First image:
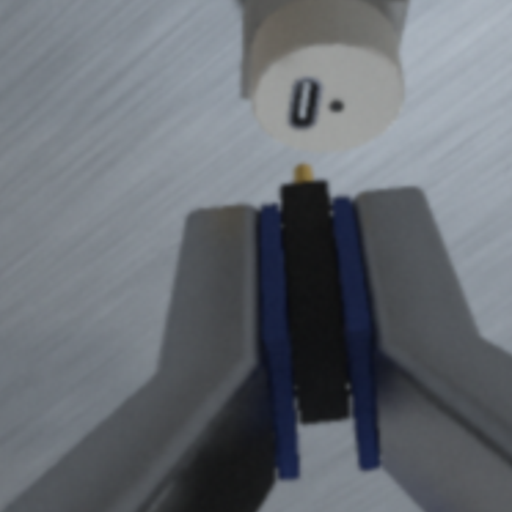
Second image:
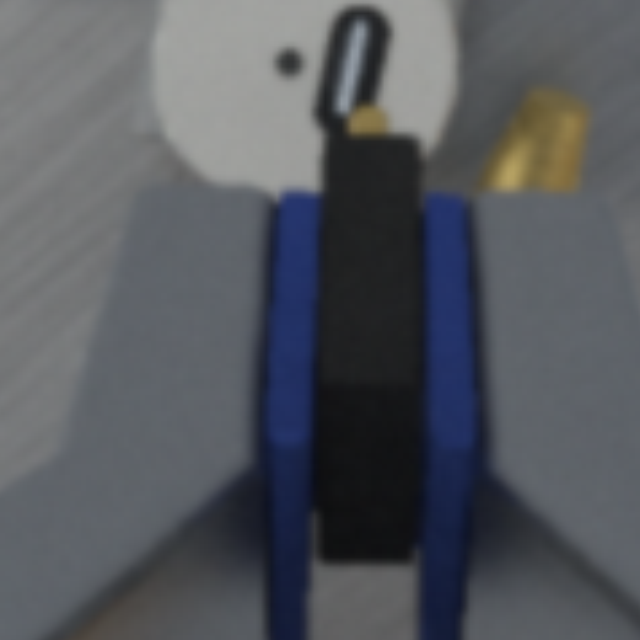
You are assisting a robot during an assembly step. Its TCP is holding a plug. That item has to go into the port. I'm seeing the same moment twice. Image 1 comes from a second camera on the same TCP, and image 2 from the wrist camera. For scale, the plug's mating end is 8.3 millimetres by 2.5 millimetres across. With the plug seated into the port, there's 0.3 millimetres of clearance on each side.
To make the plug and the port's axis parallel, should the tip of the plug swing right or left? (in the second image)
Left
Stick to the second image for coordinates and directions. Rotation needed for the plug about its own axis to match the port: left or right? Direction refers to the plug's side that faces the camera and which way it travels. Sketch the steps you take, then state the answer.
Across its tip, its midline runs from (349, 158) to (389, 159)
Matched to the port, that would run from (349, 155) to (388, 162)
So it's rolled about 10° left
So: Right
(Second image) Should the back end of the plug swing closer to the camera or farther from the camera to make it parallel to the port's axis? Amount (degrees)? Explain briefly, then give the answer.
Tip at (369, 158)
20 mm back along its center line: (368, 363)
If it were straight, that would be at (381, 300)
The difference has a component of 64.8 px farther from the camera
At about 16.22 px/mm, that's 64.8 / 16.22 = 4.0 mm
Its back end leans asin(4.0 / 20) = 12° that way, so its tip points closer to the camera
So: Closer, 12°
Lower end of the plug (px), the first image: (304, 190)
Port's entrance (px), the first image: (305, 103)
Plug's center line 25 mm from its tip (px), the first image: (318, 341)
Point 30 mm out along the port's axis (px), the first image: (315, 294)
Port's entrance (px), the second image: (352, 73)
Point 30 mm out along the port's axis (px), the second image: (366, 259)
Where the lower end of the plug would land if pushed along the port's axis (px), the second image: (362, 74)
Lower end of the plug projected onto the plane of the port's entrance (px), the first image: (299, 103)
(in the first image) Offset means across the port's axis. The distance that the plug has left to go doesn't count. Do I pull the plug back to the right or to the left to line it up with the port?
right
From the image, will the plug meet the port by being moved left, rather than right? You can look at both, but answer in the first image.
No
